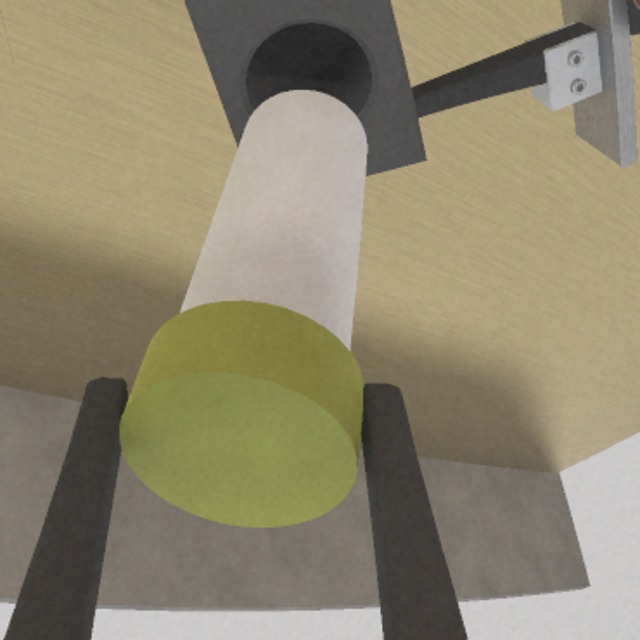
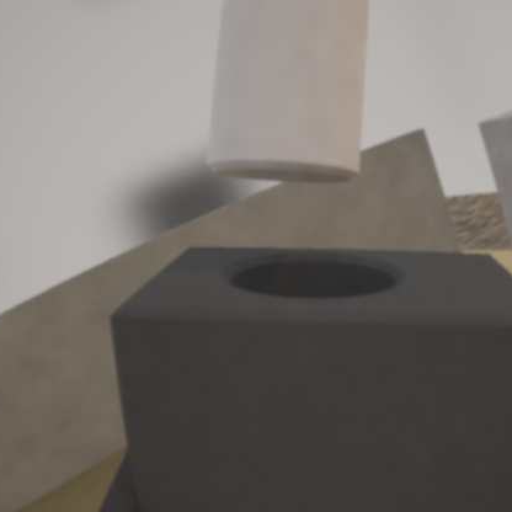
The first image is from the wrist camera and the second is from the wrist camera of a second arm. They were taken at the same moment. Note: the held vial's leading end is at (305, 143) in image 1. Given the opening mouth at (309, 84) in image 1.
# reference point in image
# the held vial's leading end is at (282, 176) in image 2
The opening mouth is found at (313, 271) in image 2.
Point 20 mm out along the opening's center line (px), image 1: (320, 132)
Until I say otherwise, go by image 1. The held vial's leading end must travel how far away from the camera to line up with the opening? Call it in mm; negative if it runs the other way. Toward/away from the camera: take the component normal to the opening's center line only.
-5.1
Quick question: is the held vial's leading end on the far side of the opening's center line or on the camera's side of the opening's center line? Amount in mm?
Far side, 5.1 mm
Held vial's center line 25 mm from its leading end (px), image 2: (294, 16)
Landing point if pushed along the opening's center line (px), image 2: (282, 265)
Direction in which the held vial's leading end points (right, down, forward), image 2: [-0.06, 0.99, 0.14]
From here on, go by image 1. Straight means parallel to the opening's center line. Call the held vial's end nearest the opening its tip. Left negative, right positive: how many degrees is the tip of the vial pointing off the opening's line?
10.4°
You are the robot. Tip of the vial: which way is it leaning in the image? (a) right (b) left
a
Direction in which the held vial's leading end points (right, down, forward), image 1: [0.19, -0.60, 0.78]
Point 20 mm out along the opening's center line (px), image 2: (315, 132)
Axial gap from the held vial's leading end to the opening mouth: 13.5 mm
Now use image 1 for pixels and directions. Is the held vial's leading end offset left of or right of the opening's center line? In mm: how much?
Left, 2.8 mm
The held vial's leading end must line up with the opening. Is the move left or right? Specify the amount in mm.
Right, 2.8 mm
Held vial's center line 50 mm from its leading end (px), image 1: (265, 330)
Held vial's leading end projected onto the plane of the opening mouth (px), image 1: (299, 110)
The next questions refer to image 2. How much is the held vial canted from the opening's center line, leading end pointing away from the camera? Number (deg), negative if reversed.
-10.0
